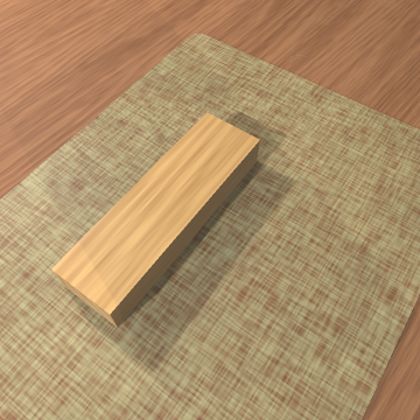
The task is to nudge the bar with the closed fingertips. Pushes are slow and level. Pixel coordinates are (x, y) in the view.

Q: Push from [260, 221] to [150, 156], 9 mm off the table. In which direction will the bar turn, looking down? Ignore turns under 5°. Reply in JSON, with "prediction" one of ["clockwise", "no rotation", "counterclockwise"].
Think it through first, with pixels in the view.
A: In the view, it goes mostly left.
The center of mass is at [167, 208].
The push's line passes above the center of mass.
Pushing left, above the center of mass, turns it counterclockwise.
Answer: {"prediction": "counterclockwise"}
